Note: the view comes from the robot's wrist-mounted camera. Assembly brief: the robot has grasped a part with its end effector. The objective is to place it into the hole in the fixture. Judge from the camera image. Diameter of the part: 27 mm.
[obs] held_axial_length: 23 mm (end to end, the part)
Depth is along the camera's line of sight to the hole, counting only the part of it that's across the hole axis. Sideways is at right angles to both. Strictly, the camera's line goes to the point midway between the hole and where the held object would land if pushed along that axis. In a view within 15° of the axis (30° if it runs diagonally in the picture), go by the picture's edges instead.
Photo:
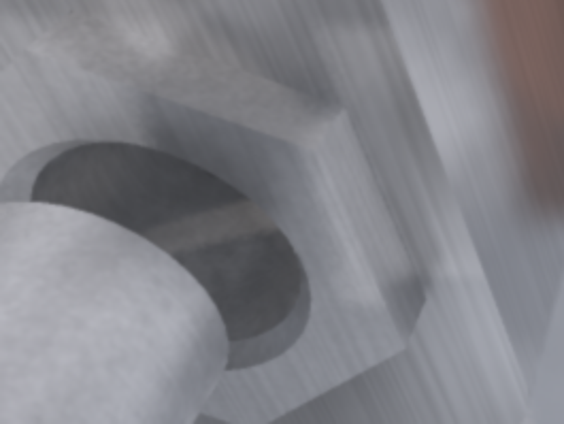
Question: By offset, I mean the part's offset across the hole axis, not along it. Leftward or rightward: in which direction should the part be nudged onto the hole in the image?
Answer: Rightward
